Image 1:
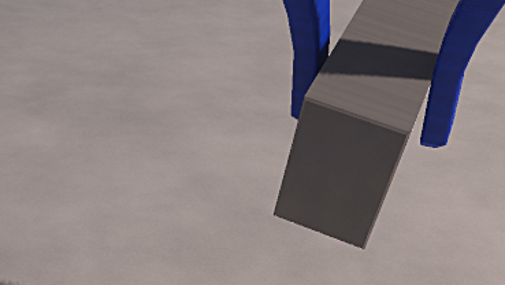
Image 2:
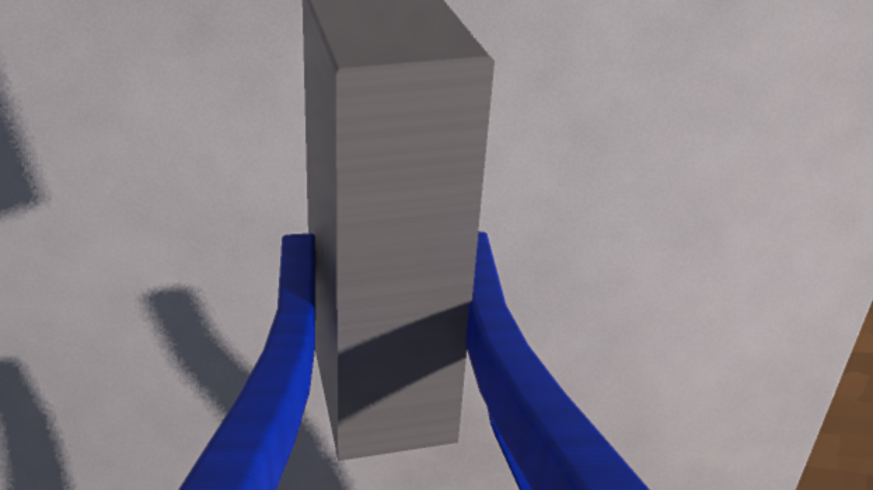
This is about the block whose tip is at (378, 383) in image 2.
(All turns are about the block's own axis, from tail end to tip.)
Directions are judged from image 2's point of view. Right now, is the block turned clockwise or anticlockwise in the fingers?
anticlockwise
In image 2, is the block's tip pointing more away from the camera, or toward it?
away
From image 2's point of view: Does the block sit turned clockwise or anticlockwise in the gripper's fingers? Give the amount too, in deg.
9° anticlockwise
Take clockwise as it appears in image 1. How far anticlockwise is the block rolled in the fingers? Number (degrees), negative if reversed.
-9
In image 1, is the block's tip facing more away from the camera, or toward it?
toward
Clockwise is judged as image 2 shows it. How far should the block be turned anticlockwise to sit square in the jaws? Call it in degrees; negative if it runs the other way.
-9
